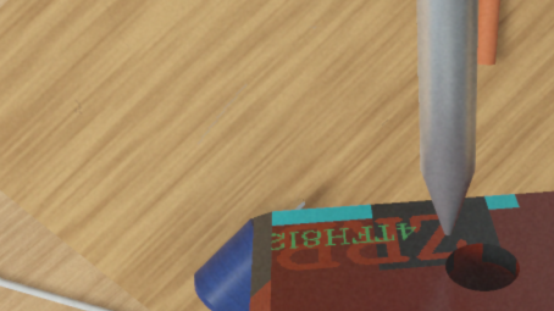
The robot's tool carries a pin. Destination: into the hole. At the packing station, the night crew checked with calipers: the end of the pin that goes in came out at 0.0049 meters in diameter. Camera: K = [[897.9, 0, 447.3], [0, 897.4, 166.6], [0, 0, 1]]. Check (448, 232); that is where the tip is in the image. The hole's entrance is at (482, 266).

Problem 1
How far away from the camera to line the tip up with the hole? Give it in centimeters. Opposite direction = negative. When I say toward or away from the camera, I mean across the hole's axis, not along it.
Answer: -0.2
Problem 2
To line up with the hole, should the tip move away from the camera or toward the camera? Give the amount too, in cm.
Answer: 0.2 cm toward
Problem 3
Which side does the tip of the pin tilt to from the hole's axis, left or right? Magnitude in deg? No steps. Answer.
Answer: 1° right
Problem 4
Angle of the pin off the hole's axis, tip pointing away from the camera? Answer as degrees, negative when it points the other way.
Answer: 1
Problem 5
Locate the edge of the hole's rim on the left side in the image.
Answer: (445, 265)
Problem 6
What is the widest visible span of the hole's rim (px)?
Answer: 74
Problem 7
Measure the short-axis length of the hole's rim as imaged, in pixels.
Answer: 47
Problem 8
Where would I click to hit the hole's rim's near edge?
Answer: (482, 291)
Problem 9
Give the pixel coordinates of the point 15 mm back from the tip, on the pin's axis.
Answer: (447, 91)
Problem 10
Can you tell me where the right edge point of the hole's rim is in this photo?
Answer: (519, 268)
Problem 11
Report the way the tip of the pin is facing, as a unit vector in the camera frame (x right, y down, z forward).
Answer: [0.00, 0.82, 0.57]
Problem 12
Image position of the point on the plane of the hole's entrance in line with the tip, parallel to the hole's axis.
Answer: (447, 251)
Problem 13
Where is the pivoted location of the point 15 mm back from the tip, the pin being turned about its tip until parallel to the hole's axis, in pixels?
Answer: (451, 90)
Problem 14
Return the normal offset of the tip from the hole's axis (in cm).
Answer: 0.4
